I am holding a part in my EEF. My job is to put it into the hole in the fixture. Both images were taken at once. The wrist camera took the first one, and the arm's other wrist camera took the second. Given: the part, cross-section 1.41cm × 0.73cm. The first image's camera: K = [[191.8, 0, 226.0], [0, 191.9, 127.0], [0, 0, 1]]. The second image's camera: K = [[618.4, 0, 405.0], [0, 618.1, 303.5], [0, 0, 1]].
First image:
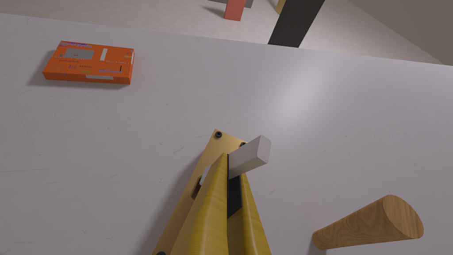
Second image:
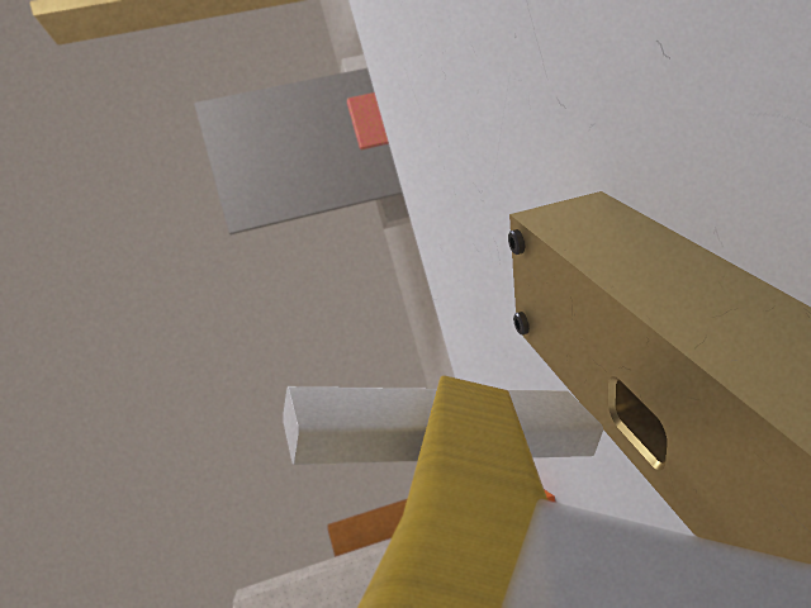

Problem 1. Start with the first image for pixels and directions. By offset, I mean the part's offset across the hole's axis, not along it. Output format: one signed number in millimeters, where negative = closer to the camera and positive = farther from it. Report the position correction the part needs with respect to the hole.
-4.5
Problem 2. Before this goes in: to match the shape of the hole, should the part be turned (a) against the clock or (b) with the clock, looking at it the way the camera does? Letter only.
b
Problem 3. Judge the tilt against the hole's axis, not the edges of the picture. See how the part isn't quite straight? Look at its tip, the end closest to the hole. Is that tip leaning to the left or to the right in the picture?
Left
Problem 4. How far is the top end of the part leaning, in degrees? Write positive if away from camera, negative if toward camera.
-2°
